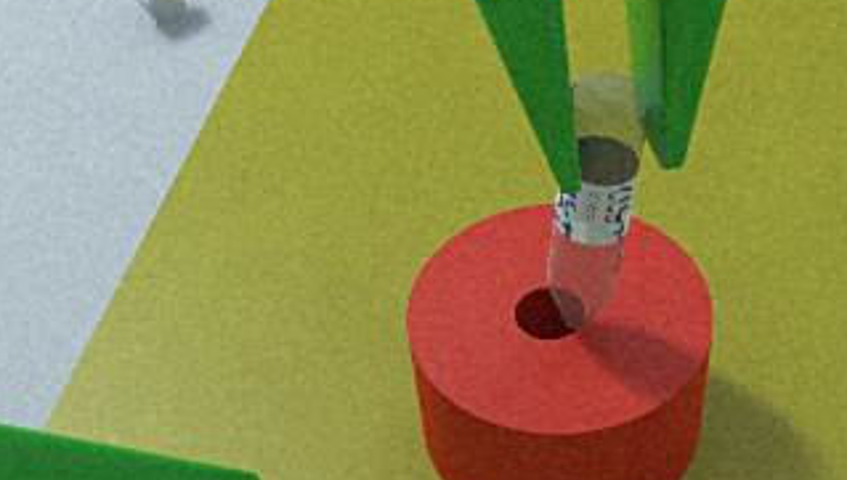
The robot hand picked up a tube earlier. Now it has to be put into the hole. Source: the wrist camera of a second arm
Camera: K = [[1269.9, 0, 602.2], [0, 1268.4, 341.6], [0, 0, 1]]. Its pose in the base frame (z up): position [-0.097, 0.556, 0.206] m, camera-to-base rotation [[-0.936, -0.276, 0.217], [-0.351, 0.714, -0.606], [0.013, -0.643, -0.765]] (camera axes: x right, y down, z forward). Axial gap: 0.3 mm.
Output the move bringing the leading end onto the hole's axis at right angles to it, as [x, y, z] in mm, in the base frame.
[5.3, -0.9, 0.0]

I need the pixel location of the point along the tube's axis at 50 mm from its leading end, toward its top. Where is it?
(610, 100)

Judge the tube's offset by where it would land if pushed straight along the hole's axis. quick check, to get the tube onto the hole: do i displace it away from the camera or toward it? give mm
away from the camera, 2.9 mm

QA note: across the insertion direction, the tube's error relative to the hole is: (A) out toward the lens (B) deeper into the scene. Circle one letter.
A

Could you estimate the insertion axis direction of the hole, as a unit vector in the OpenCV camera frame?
[-0.01, 0.64, 0.77]

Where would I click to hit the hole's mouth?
(549, 313)

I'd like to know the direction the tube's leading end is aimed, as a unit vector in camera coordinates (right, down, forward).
[-0.13, 0.67, 0.73]

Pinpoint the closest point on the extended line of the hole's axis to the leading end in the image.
(549, 311)

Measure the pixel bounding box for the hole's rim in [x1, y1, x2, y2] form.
[514, 287, 584, 339]

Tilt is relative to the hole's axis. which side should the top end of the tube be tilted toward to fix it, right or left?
left

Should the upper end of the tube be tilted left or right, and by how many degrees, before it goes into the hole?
Left, 7 degrees

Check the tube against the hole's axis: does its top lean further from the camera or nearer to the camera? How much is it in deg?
Further, 2°

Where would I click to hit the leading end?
(574, 323)

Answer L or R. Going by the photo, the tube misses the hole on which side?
R

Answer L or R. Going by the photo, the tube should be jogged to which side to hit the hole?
L

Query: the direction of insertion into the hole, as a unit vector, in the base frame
[0.00, 0.00, -1.00]

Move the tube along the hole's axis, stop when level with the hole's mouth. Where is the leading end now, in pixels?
(574, 324)

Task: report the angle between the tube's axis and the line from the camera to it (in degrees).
43°

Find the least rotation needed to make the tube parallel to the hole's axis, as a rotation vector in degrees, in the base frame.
[-4, 5, 0]
